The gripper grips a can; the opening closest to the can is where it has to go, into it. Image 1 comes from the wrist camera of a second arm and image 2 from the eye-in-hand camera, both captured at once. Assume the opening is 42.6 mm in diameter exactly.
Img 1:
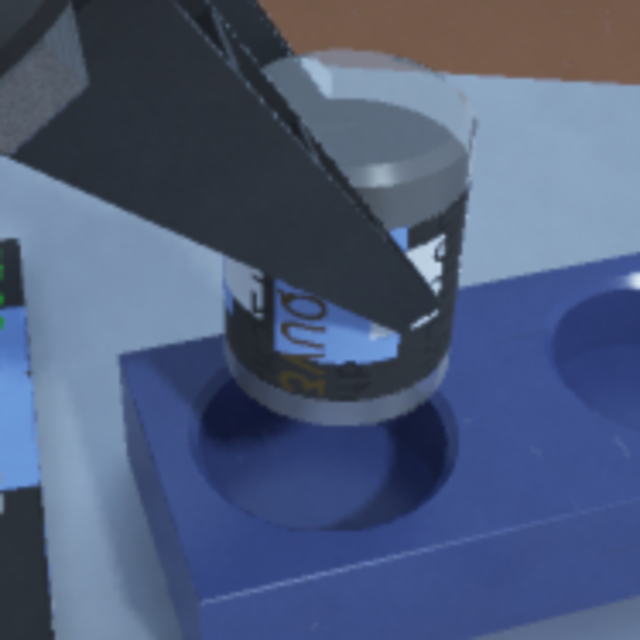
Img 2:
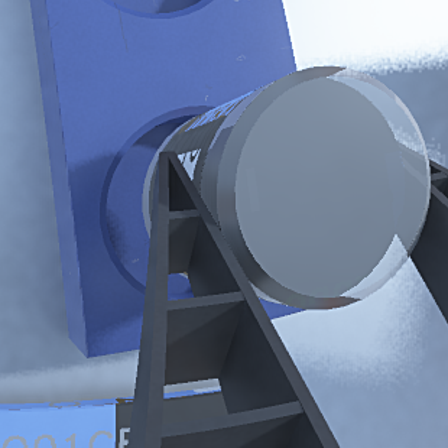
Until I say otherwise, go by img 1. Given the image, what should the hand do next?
It's lined up and straight, so slide it straight in.
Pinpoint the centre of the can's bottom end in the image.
[335, 356]
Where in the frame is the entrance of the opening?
[322, 428]
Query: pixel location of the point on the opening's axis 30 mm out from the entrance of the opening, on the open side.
[328, 292]
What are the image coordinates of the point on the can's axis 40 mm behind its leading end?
[345, 149]
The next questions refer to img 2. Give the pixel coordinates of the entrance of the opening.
[201, 207]
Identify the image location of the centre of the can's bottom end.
[226, 197]
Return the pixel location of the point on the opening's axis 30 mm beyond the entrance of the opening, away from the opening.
[252, 204]
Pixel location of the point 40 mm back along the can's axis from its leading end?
[314, 189]
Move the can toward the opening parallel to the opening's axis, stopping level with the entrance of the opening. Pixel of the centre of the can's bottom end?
[201, 199]
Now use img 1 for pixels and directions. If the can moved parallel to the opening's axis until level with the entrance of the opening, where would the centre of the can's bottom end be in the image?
[331, 426]
